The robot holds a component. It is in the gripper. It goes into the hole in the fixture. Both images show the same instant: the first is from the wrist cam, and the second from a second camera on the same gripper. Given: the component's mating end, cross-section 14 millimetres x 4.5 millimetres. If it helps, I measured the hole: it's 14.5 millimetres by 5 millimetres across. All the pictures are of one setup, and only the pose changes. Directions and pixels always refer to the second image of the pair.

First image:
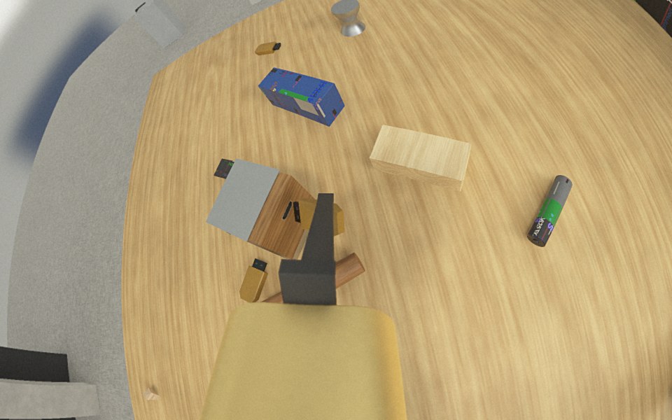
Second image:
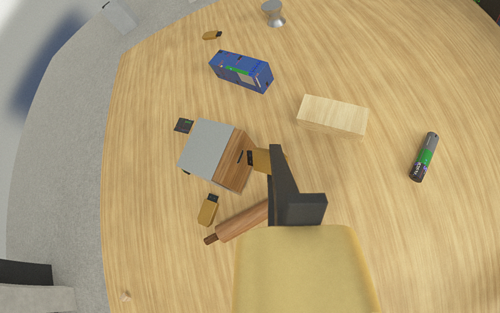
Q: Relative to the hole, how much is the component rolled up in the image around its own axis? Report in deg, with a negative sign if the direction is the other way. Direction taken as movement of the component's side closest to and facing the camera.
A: -40
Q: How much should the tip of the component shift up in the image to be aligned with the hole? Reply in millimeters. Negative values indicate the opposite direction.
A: -2.2
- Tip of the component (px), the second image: [248, 157]
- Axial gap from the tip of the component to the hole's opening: 12.1 mm

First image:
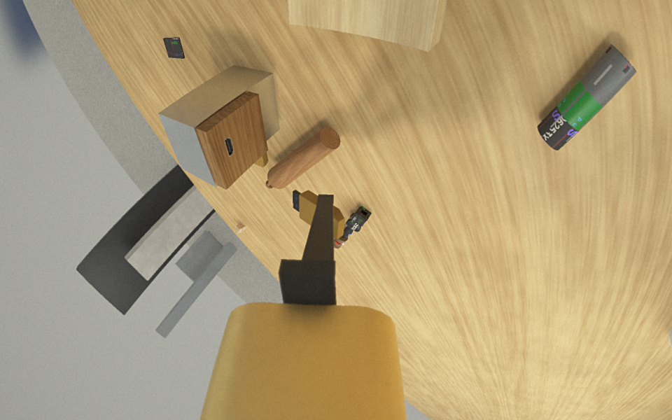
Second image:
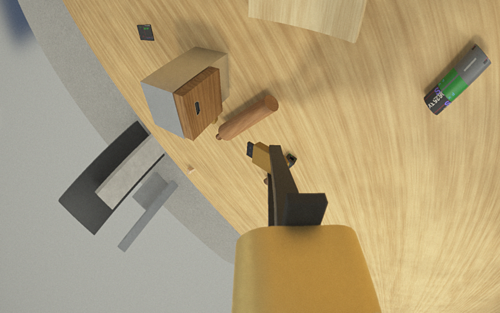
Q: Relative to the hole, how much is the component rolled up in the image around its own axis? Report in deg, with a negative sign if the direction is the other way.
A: 14
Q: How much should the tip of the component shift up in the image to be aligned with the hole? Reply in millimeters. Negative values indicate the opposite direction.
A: 15.2
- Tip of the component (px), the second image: [248, 147]
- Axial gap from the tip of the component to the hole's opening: 53.3 mm

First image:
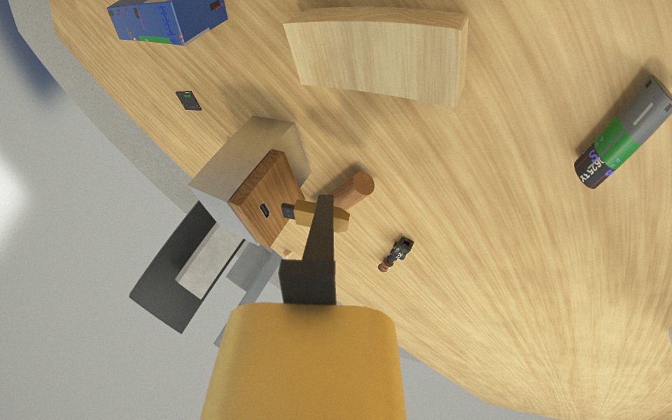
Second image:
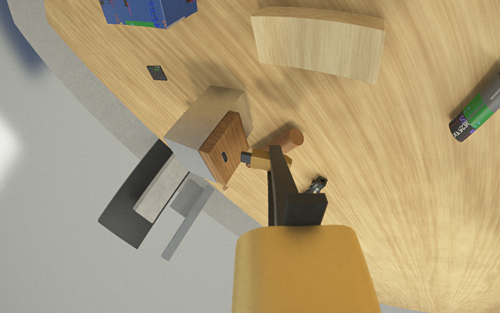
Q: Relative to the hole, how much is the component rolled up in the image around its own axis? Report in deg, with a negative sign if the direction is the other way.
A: -3
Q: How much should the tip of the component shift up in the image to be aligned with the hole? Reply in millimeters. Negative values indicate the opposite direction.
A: -5.5
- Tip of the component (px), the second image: [241, 156]
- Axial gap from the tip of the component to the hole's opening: 21.0 mm

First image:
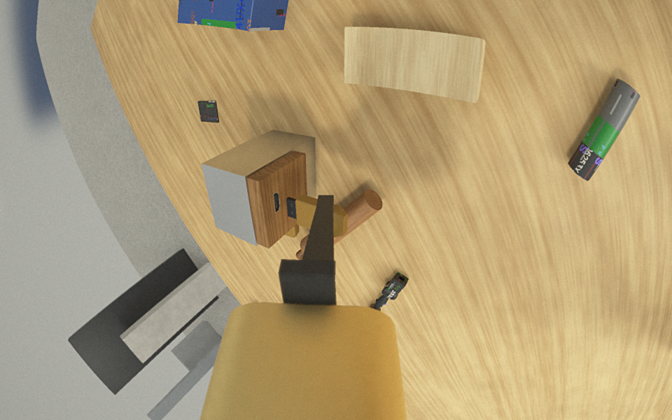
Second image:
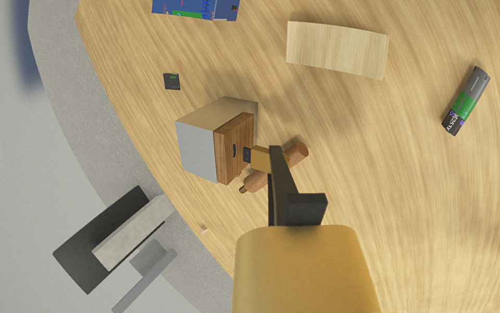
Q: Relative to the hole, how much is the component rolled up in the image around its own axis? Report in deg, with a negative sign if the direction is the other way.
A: 0
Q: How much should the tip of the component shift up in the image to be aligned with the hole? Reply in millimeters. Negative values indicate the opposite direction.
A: 0.0
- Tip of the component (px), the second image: [244, 153]
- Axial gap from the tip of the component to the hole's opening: 10.3 mm

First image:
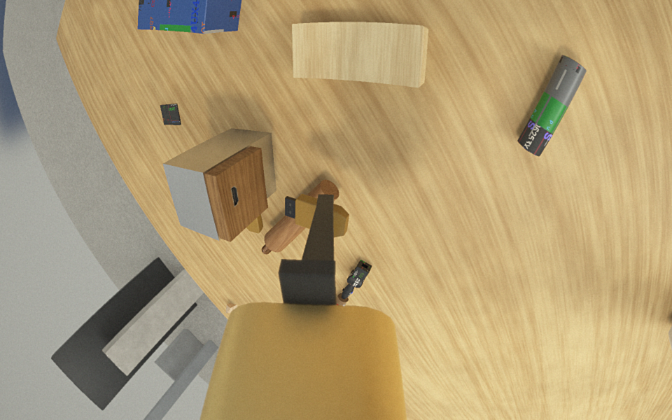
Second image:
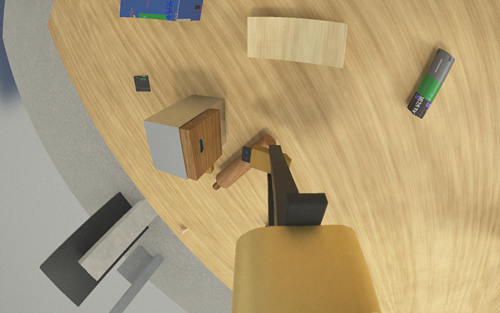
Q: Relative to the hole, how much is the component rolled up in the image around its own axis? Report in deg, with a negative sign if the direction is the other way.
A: 0
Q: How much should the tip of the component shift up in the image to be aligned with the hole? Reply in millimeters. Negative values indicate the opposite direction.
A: -2.7
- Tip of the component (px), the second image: [242, 152]
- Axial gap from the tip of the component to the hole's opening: 40.6 mm
